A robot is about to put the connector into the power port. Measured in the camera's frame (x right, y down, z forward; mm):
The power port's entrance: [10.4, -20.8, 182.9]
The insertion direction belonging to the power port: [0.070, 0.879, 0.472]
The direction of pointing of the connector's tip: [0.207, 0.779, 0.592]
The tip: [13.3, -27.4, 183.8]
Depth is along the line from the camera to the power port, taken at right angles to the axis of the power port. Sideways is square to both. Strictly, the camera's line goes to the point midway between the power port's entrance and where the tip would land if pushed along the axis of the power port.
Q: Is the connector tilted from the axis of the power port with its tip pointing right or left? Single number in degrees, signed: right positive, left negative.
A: 7.6
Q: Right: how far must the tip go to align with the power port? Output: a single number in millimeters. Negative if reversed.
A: -3
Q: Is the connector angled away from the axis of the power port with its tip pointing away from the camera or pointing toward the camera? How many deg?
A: Away, 9.2°
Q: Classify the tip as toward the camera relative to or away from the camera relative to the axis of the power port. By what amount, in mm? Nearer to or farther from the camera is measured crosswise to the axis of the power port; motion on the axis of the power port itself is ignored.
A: Away, 4 mm
